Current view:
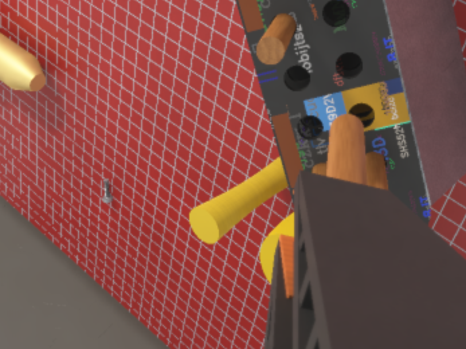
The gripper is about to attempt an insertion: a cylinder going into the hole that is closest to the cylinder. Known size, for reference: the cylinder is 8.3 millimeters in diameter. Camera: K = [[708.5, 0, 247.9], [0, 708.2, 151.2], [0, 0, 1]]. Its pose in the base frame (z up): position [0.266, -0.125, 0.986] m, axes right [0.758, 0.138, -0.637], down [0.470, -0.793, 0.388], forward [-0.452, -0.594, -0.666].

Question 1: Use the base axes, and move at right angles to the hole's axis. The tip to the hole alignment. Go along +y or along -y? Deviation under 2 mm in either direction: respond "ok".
ok
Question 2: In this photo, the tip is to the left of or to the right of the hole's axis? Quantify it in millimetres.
0.6 mm left
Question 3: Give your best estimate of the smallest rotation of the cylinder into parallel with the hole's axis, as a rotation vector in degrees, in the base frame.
[0, 0, 0]
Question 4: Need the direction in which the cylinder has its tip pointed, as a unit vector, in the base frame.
[-0.47, -0.28, -0.83]
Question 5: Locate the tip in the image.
(346,130)
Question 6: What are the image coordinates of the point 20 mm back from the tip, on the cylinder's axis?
(346,157)
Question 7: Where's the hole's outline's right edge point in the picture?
(362,65)
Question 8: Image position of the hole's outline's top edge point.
(349,52)
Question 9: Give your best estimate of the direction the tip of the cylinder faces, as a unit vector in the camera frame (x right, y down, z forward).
[0.13, -0.32, 0.94]
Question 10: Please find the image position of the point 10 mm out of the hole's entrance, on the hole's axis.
(349,71)
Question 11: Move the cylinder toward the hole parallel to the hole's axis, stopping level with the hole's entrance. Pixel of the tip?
(347,65)
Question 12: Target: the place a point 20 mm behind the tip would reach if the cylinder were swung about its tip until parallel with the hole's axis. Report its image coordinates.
(346,156)
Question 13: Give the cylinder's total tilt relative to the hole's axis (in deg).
0
